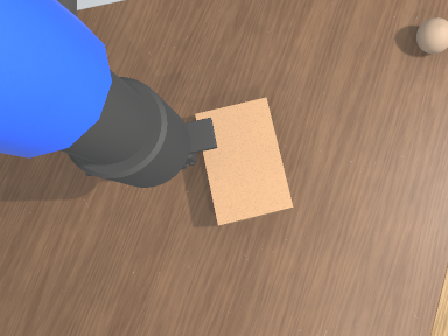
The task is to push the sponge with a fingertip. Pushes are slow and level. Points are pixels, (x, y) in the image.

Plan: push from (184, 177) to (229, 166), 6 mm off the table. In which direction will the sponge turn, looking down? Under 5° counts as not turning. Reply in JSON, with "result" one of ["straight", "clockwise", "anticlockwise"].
{"result": "straight"}

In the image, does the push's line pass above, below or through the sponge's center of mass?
Through it

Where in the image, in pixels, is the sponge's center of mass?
(244, 162)
